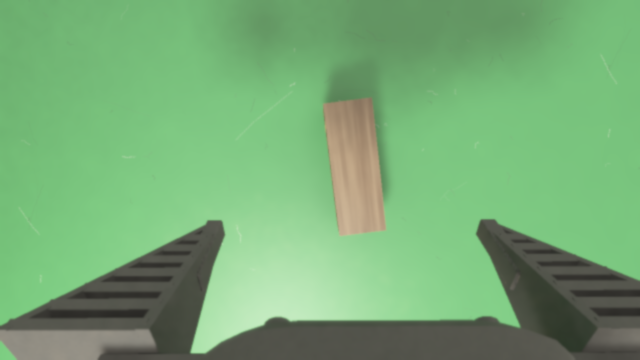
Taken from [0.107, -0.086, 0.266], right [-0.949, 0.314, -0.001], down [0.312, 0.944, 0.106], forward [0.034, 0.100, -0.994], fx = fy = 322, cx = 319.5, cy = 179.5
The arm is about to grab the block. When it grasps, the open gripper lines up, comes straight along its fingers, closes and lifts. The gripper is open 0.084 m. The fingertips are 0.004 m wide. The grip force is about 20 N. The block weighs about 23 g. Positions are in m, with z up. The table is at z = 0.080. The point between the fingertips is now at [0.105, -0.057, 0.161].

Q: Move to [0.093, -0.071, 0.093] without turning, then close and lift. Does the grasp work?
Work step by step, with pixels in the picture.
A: Open fingertips: [273, 163] and [430, 162]
Their height above the table: 0.013 m
Way in: clear.
The fingers overlap it by 0.013 m from their tips.
Width at the pads: 0.024 m
Once gripped, the pads press on it about 5° from head-on.
Weight: about 23 g
Center of mass: [353, 166]
The pads can hold that.
Answer: Yes.

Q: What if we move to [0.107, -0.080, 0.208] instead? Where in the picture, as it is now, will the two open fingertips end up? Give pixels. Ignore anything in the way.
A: [94, 173] and [561, 171]

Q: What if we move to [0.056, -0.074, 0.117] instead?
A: [342, 136] and [526, 135]

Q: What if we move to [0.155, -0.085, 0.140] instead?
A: [97, 185] and [310, 184]

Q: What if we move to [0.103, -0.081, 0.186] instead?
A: [172, 159] and [511, 158]
